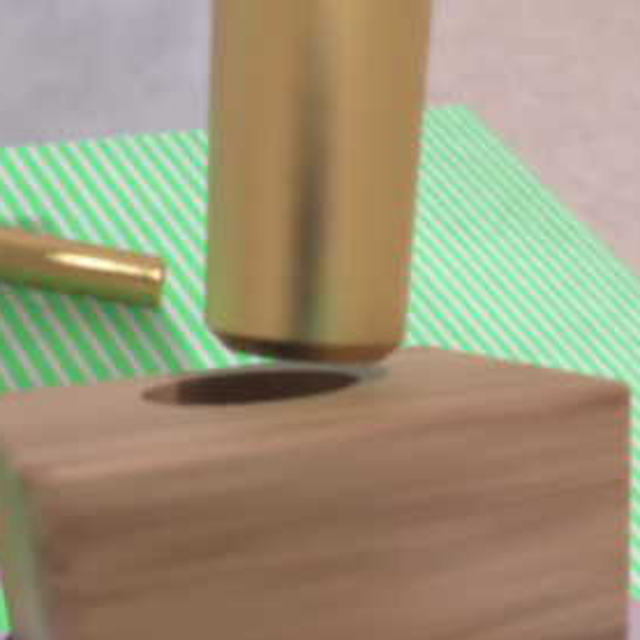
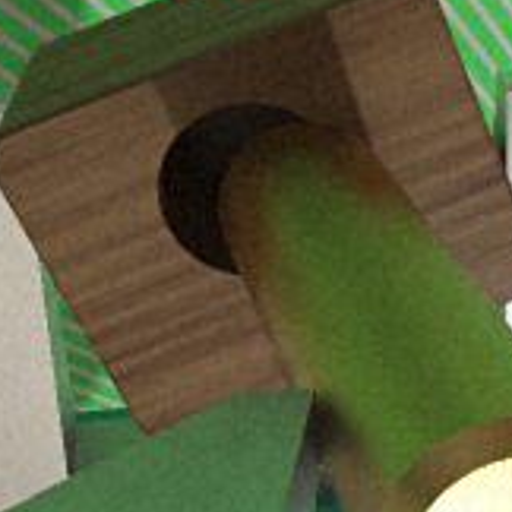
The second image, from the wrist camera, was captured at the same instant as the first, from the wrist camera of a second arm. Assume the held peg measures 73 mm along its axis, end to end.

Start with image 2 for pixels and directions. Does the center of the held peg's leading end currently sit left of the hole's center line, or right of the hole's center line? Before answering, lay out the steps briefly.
Tip at (303, 199), hole at (253, 191)
Gap along the axis ≈ 2.7 mm
Pushed straight in, it lands at (301, 190)
Its miss has a component of 48.2 px right
Scale that way ≈ 9.4 px/mm
Offset = 48.2 / 9.4 = 5.1 mm
=> right

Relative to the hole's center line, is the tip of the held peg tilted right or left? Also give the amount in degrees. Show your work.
Tip at (303, 199)
50 mm back along its center line: (423, 402)
If it were straight, that would be at (336, 414)
The difference has a component of 88.7 px right
At about 12.95 px/mm, that's 88.7 / 12.95 = 6.8 mm
Its back end leans asin(6.8 / 50) = 8° that way, so its tip points left
=> left, 8 deg
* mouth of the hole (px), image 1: (251, 386)
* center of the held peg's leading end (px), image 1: (305, 352)
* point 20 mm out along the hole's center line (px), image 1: (227, 155)
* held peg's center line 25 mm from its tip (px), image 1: (320, 57)
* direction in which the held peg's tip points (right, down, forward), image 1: [-0.09, 0.95, 0.29]
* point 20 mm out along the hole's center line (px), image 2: (257, 260)
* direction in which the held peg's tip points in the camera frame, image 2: [-0.38, -0.39, 0.84]
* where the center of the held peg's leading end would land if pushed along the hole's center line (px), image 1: (307, 382)

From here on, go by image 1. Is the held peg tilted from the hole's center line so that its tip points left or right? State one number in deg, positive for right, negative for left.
-8
